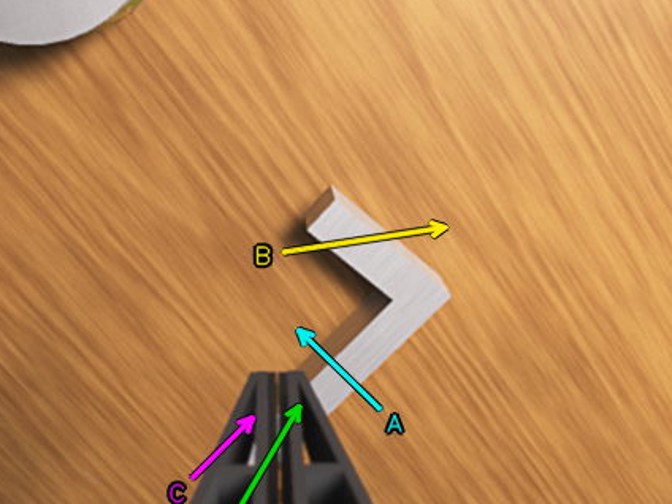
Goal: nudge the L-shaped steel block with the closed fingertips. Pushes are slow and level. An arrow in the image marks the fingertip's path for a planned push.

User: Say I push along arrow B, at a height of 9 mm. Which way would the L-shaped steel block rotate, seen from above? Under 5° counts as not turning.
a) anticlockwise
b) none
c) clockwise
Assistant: c
